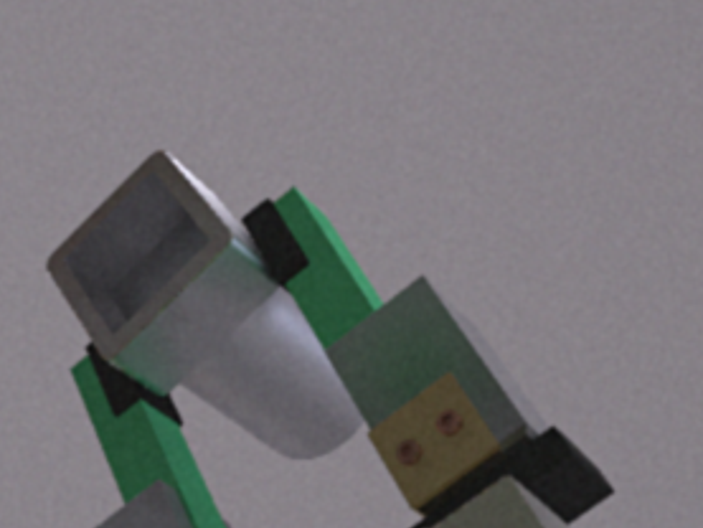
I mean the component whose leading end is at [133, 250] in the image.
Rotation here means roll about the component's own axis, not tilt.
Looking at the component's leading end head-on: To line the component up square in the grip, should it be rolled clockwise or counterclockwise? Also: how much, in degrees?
7 degrees clockwise
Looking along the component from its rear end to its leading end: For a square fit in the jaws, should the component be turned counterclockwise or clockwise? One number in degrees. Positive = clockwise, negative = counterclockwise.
-7
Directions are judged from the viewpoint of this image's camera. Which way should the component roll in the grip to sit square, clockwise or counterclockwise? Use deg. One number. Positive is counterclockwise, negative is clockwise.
-7
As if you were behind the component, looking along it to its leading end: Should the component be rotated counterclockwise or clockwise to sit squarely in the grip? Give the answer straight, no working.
counterclockwise
